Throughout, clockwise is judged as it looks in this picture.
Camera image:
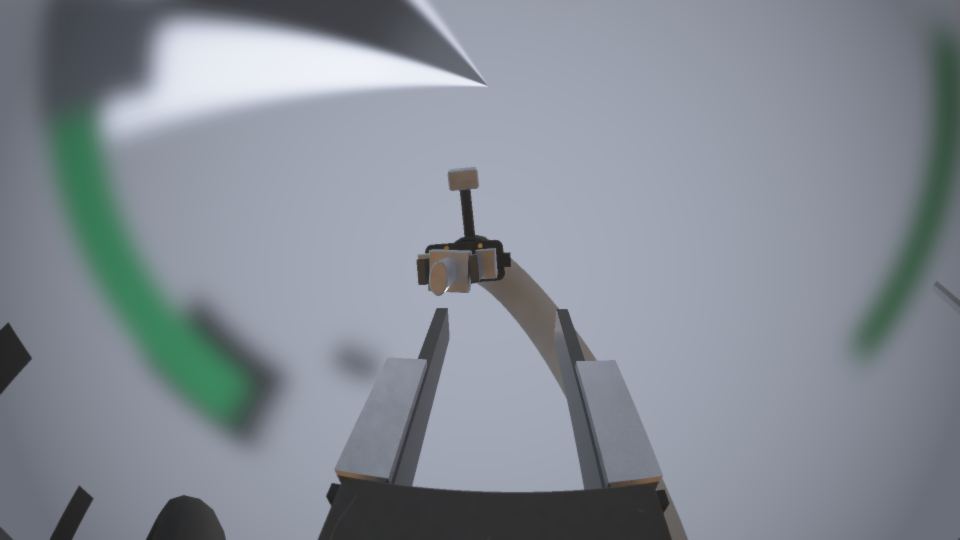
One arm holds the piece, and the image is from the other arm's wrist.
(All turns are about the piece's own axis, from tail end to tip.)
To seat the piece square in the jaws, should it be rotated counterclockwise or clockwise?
Counterclockwise
